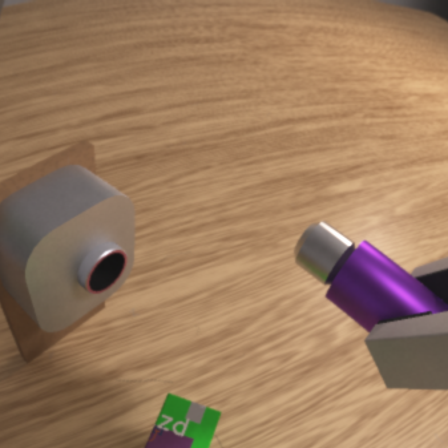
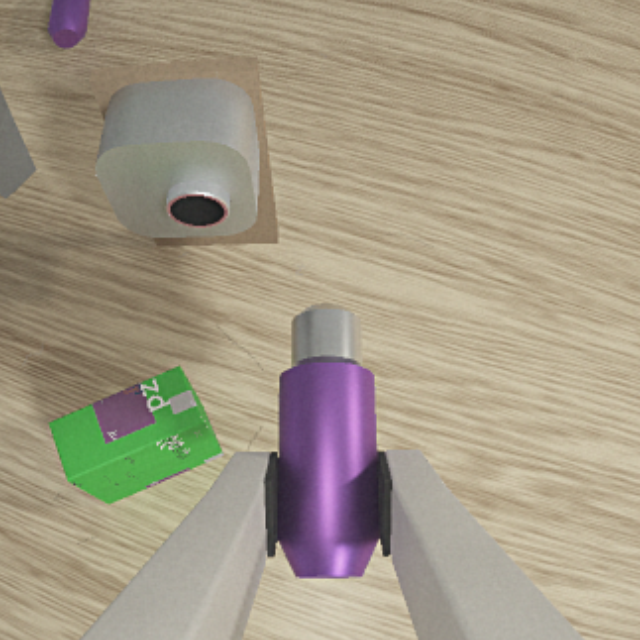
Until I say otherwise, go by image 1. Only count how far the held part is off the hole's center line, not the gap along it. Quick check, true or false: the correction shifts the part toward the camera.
True
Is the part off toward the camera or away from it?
away
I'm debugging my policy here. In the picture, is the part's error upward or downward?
Upward
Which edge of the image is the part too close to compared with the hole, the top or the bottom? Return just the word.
top
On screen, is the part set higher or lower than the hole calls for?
higher
